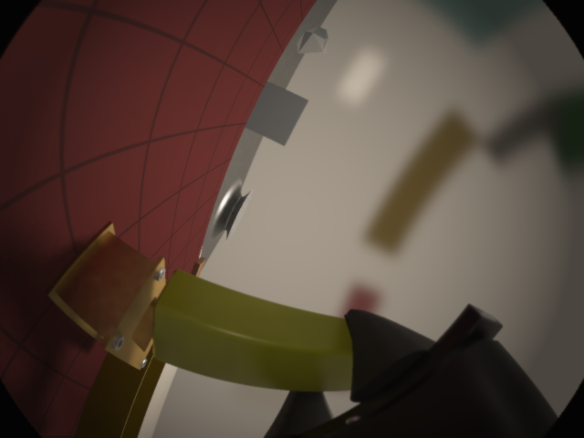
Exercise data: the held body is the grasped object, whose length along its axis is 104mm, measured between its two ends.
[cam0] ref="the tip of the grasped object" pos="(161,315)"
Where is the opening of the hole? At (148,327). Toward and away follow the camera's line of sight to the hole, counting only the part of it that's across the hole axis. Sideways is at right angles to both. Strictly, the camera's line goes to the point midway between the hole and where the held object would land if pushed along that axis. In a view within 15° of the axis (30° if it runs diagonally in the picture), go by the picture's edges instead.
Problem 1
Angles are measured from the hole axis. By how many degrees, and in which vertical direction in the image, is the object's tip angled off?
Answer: 7° down

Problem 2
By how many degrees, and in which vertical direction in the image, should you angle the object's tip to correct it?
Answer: 7° up

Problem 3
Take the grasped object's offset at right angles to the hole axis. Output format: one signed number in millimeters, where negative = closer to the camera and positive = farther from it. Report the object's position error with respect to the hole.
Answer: -27.8

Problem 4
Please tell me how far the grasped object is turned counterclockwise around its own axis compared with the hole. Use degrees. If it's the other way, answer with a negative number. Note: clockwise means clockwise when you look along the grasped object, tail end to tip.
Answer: -20

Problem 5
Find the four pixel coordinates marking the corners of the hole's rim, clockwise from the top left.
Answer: (155,294), (161,320), (144,352), (130,337)

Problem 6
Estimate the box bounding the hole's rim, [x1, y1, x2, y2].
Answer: [130, 294, 161, 352]

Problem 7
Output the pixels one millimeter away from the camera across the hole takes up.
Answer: 0.5

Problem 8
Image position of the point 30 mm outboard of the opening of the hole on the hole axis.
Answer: (199,353)

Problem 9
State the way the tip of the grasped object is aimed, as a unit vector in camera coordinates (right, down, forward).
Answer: [-0.90, -0.37, -0.24]

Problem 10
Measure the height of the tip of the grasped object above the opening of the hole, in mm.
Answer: 9.8 mm

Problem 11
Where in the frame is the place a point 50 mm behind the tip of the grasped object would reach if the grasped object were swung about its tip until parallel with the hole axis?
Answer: (272,362)

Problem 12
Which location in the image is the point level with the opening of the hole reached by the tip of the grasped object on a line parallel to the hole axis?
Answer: (142,303)
